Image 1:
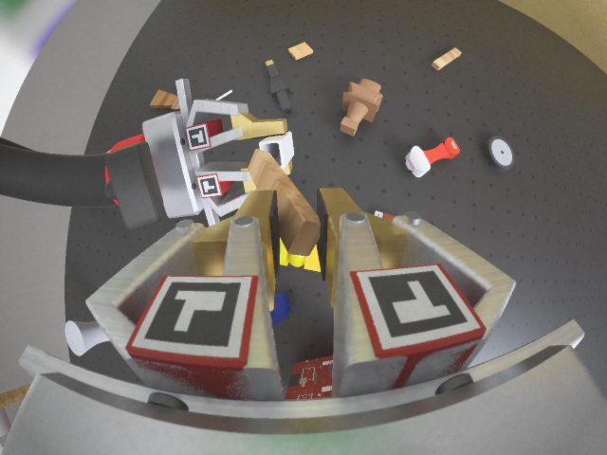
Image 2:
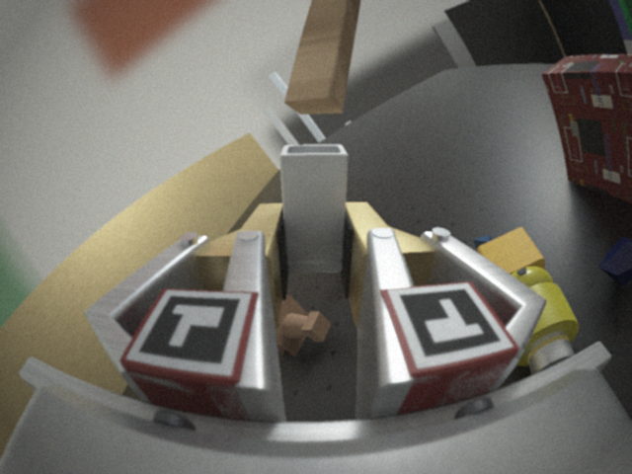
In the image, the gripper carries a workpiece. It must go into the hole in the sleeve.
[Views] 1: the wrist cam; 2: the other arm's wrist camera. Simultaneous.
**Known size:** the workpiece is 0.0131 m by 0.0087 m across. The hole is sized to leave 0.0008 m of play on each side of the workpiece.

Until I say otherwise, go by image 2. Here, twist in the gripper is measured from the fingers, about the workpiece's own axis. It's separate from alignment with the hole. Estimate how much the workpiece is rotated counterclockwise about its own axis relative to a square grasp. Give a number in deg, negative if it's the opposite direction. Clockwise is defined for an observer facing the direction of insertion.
-28

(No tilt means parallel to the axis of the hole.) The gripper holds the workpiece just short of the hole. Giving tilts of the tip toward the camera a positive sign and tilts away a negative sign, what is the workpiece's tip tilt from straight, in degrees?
+27°

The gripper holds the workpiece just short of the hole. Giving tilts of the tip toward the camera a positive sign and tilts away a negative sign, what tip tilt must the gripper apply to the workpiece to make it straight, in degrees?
-27°

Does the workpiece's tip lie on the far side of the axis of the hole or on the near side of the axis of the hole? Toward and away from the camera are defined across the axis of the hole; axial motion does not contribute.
Near side

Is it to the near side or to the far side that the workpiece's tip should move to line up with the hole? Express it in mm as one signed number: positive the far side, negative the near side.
5

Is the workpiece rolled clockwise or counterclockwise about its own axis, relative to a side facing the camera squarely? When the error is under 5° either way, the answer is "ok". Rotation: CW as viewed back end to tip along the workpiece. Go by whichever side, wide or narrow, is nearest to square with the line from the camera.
Clockwise

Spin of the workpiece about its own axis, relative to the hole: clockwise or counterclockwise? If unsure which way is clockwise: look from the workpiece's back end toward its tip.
Clockwise

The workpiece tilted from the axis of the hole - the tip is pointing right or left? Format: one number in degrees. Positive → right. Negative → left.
-10
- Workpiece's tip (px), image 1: [258, 161]
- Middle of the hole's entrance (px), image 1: [271, 155]
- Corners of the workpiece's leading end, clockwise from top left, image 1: [255, 148], [270, 152], [261, 173], [247, 169]
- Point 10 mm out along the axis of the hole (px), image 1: [267, 159]
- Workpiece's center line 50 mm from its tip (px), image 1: [286, 207]
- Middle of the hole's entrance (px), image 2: [313, 149]
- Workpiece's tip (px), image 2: [313, 107]
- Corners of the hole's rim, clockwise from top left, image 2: [288, 146], [337, 145], [341, 153], [285, 153]
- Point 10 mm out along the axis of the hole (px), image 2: [313, 114]
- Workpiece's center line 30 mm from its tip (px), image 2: [331, 22]
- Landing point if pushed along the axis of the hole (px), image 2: [313, 152]
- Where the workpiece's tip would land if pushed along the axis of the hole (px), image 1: [264, 156]

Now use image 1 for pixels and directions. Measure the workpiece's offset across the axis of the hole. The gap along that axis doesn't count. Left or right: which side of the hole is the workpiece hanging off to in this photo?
left

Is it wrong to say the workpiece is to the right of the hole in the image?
Yes
